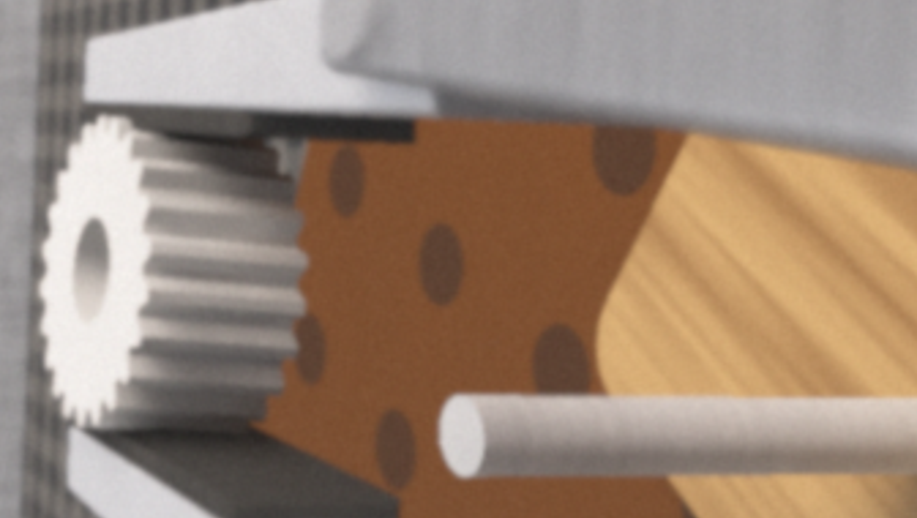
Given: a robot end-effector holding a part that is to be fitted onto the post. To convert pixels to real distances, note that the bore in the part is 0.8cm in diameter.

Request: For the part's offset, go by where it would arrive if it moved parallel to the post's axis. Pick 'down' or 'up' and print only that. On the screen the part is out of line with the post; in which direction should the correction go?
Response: down

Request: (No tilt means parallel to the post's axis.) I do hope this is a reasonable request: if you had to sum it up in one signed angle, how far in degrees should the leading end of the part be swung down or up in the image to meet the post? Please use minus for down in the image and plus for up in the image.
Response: +3.5°

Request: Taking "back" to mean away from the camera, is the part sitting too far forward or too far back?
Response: too far forward
